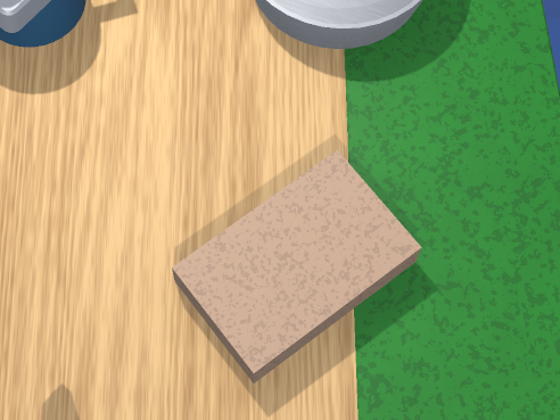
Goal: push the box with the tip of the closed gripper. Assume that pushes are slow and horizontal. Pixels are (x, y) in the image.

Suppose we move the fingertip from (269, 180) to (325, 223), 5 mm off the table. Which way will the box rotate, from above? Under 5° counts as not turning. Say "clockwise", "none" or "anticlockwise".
clockwise
